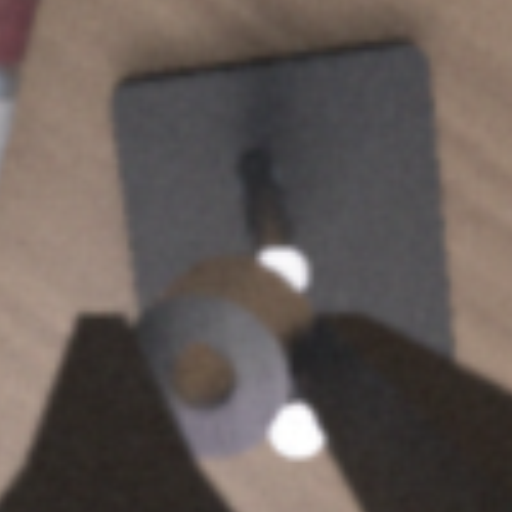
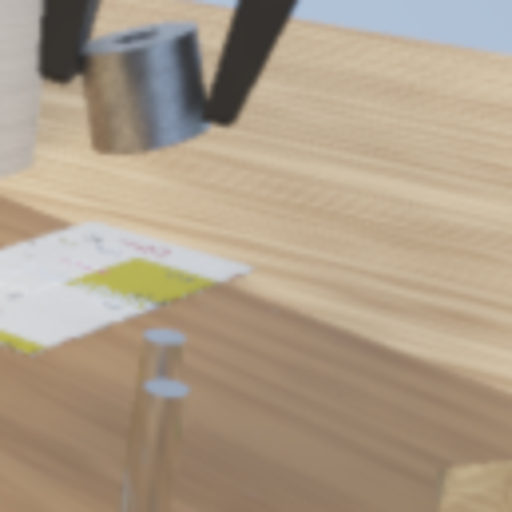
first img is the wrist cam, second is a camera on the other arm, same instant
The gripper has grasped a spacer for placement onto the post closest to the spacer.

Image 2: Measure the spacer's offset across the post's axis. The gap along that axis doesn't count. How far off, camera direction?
2.7 mm too far from the camera.
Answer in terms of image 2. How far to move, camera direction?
2.7 mm toward the camera.
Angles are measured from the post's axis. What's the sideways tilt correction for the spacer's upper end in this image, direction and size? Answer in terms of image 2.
Right, 16°
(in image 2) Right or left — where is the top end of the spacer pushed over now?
It is pushed over to the left.
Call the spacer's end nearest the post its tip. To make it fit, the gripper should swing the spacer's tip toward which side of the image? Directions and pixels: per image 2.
Left
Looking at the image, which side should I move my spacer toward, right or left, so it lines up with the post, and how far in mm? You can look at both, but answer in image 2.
Right, 6.4 mm
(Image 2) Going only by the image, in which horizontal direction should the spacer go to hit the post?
Rightward
